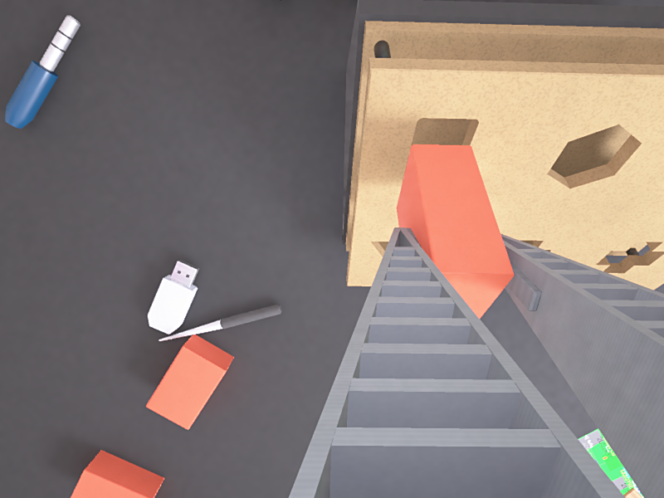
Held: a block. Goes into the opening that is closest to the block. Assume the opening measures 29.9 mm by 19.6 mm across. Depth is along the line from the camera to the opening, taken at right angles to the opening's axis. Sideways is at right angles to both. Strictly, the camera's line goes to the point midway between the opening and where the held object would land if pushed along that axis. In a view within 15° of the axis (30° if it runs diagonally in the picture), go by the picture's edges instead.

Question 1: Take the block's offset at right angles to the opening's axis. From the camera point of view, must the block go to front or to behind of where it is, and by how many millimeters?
To behind, 1.9 mm
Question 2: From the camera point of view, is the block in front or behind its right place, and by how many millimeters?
In front, 1.9 mm
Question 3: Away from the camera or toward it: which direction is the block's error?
Toward the camera.
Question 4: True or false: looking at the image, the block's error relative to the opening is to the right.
False
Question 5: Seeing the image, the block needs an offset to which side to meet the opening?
The right
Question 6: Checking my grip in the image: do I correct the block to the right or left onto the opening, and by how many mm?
Right, 3.7 mm
